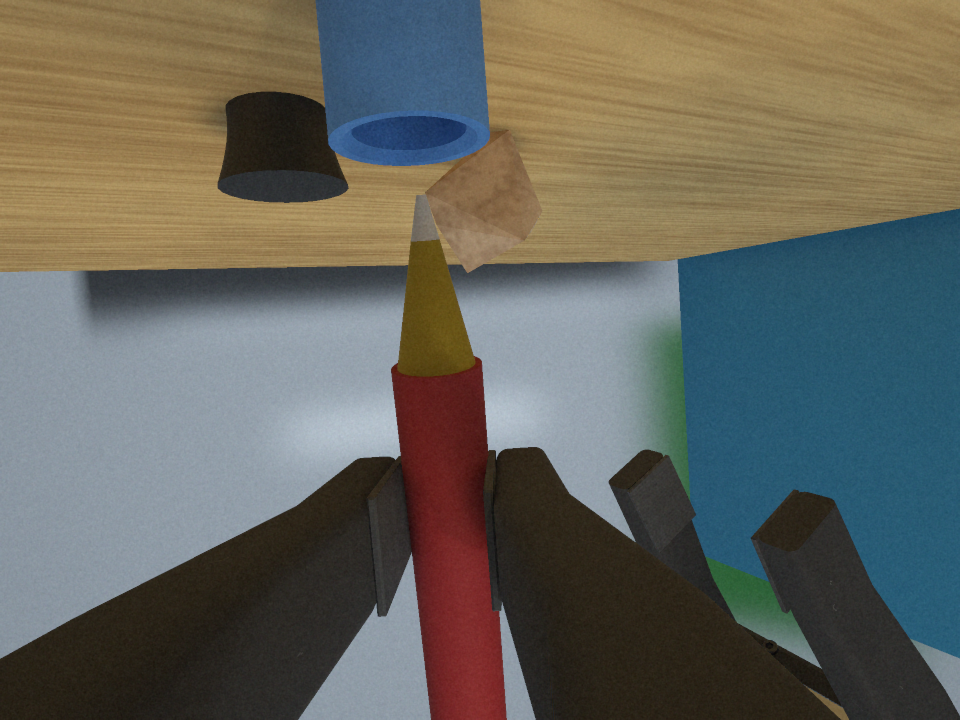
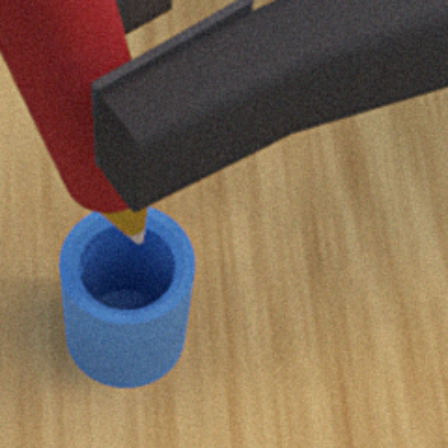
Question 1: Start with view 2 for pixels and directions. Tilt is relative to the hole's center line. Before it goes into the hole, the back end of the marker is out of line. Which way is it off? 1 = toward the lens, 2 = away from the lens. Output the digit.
1
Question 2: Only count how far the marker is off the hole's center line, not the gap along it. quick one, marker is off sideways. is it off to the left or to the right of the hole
to the right
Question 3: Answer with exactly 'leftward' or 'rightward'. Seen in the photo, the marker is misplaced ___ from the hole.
rightward
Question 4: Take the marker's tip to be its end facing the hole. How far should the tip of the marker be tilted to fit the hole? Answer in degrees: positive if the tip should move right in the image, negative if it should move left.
-10°
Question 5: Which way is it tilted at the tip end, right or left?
right
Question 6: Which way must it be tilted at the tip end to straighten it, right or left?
left
